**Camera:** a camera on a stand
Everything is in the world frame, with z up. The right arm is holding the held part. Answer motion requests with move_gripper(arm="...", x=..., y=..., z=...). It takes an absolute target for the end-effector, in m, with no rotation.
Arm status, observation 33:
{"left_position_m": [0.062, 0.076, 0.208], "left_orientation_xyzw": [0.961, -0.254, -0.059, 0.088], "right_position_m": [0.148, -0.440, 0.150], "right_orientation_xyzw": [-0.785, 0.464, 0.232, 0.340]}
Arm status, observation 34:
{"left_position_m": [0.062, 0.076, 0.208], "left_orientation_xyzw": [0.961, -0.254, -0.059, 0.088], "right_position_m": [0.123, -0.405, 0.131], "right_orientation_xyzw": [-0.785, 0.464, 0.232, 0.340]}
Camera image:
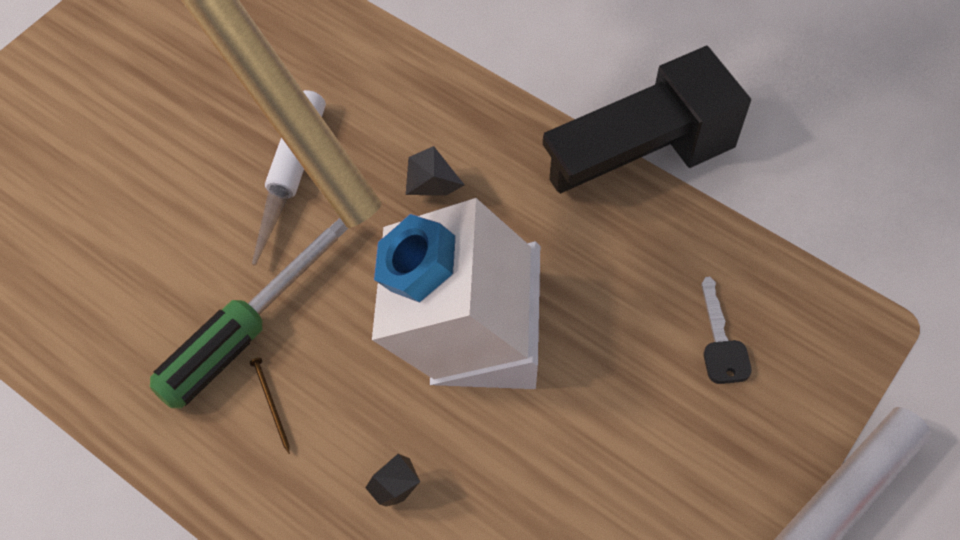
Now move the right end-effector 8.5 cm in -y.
move_gripper(arm="right", x=0.123, y=-0.490, z=0.131)
